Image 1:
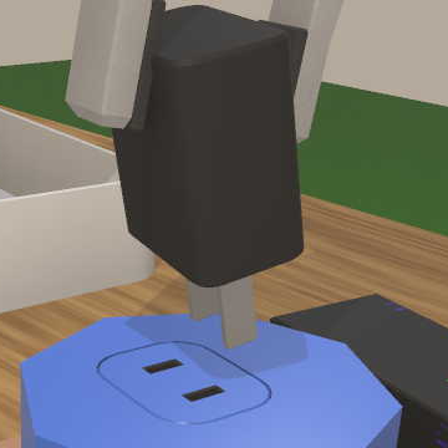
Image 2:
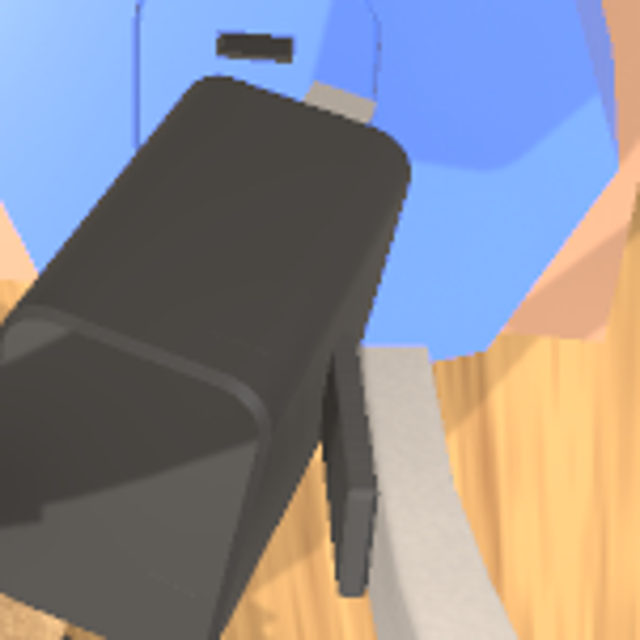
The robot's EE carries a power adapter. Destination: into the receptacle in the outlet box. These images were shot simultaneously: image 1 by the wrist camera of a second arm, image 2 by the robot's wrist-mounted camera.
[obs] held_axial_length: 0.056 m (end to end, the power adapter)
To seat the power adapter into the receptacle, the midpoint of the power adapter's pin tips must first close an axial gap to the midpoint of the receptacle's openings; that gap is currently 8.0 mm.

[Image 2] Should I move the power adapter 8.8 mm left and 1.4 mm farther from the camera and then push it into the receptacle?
No. Swing the power adapter's tail end 12° right, pivoting on its tip. Roll it 9° counterclockwise, as seen from its tail end. Then make that move, and slide it straight in.
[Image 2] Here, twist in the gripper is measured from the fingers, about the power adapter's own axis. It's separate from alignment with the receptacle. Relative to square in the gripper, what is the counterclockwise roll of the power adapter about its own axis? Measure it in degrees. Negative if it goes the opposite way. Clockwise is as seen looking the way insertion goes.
-9
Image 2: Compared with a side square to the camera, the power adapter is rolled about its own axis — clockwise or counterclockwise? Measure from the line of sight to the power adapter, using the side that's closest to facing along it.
counterclockwise
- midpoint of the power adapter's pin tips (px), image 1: (223, 329)
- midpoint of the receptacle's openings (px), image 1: (182, 379)
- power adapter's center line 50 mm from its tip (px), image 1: (191, 64)
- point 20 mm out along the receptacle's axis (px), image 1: (188, 277)
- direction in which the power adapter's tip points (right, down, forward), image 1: [0.12, 0.87, 0.48]
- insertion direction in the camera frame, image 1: [-0.05, 0.92, 0.38]
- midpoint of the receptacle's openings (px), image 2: (252, 103)
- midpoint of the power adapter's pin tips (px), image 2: (331, 150)
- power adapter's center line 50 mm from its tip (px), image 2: (136, 459)
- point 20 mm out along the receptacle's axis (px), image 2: (224, 208)
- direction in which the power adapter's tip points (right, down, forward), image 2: [0.38, -0.61, 0.69]
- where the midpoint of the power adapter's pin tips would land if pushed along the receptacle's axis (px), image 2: (338, 110)
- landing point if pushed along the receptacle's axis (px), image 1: (220, 368)
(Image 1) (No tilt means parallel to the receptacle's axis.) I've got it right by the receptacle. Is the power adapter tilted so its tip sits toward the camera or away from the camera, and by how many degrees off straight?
Tip away from the camera, 7°
